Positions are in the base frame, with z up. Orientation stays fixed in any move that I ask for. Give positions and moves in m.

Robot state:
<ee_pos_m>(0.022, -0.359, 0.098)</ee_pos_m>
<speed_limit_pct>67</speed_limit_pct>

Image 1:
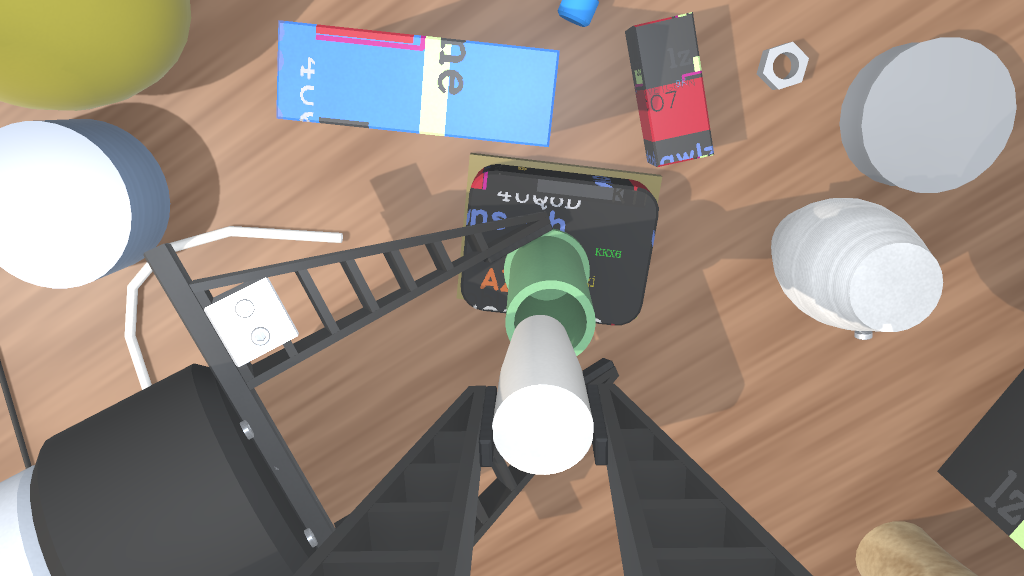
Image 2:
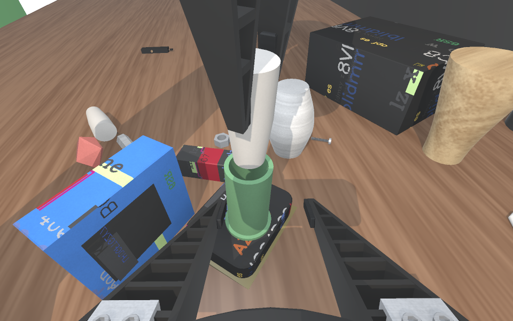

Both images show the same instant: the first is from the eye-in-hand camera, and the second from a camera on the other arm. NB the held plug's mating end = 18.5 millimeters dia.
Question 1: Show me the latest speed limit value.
67%

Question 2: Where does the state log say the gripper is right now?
(0.022, -0.359, 0.098)

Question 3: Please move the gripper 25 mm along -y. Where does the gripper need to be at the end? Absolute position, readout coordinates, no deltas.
(0.022, -0.384, 0.098)
